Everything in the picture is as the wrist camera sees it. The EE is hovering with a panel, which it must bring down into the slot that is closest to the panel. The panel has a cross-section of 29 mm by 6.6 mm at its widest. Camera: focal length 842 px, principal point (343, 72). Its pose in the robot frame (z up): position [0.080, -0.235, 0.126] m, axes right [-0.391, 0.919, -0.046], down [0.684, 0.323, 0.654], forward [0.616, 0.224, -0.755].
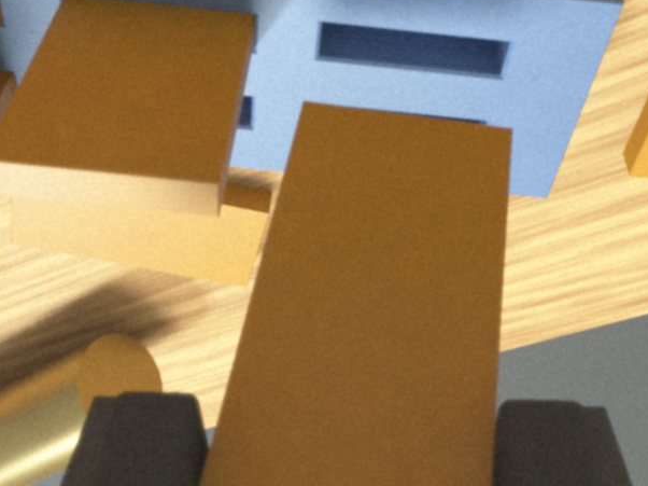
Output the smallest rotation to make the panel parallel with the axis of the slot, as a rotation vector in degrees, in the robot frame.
[-4, -11, 0]
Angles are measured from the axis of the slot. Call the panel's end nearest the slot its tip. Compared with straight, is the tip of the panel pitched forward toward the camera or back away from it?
The tip is pitched forward toward the camera.
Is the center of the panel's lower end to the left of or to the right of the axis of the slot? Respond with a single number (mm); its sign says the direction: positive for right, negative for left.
-1.4
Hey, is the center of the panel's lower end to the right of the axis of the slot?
no
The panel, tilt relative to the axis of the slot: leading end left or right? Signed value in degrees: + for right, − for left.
+8
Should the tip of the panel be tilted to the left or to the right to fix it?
The tip should be tilted to the left.
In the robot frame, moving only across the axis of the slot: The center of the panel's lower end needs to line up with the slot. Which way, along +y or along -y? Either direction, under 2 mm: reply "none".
none
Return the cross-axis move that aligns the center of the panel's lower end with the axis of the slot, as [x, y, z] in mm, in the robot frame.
[-0.2, 1.4, 0.0]
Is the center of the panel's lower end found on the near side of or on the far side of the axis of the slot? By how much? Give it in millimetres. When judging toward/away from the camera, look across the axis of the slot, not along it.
near side, 0.5 mm
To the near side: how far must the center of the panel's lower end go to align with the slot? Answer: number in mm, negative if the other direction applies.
-0.5
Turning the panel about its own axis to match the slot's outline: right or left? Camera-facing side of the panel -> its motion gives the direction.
right
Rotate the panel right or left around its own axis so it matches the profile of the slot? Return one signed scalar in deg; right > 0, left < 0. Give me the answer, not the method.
+5
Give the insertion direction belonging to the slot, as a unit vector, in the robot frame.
[0.00, 0.00, -1.00]
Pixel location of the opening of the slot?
(413, 50)
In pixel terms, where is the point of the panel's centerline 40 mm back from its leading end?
(358, 416)
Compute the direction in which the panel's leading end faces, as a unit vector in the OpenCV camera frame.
[0.18, -0.75, 0.64]
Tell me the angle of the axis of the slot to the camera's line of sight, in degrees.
39 degrees
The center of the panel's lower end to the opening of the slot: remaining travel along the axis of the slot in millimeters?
17.4 mm
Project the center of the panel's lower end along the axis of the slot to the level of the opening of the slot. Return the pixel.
(404, 48)
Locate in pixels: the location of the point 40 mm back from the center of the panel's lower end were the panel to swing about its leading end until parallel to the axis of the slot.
(409, 397)
